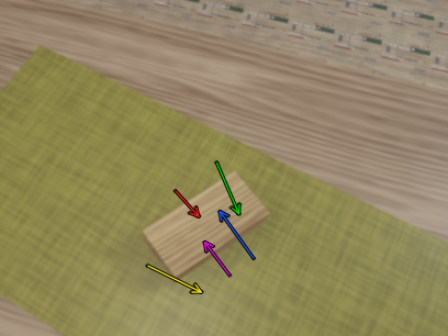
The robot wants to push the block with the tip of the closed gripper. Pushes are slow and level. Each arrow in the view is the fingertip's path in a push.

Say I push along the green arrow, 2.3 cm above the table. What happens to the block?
It slides, and turns clockwise by about 40° (seen from above).
